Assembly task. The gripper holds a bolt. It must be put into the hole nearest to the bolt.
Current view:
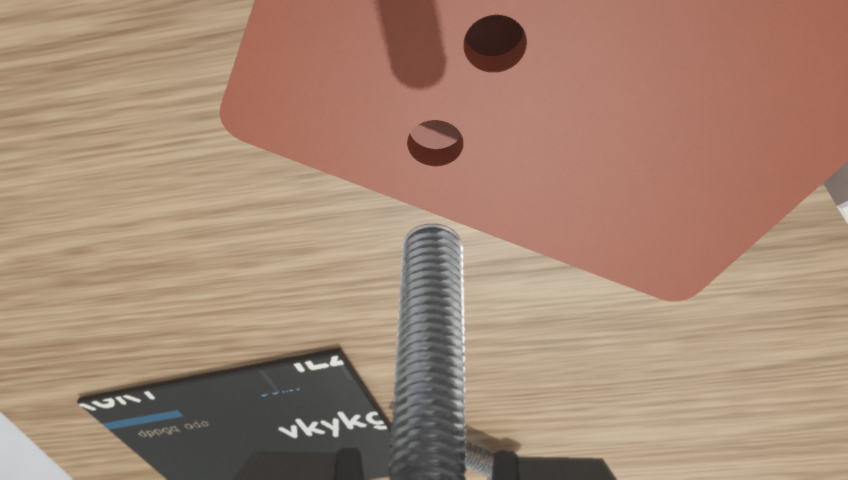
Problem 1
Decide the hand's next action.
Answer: It's lined up and straight, so guide it straight in.

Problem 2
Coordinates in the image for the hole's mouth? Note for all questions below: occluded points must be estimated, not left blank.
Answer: [435, 143]

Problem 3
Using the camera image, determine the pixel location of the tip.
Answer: [432, 243]

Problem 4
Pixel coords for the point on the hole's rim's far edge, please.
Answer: [434, 166]

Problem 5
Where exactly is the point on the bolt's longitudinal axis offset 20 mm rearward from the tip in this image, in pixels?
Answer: [429, 367]

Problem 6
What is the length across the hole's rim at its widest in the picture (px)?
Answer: 56

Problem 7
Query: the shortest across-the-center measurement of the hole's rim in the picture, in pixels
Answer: 46

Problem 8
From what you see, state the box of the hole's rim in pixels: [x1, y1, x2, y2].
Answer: [407, 120, 463, 166]

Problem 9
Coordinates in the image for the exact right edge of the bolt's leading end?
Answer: [461, 244]

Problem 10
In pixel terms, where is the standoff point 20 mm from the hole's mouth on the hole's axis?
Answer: [432, 231]

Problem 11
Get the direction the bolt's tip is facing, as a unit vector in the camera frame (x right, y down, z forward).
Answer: [0.02, -0.70, 0.71]

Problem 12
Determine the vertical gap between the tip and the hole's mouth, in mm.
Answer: 22

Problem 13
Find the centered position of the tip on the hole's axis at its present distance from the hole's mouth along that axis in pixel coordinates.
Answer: [432, 243]

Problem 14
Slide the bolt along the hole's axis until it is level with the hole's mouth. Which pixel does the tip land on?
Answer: [435, 143]

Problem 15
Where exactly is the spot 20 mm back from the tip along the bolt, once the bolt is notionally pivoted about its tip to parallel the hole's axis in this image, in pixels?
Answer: [429, 366]

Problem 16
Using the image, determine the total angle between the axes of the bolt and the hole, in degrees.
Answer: 0
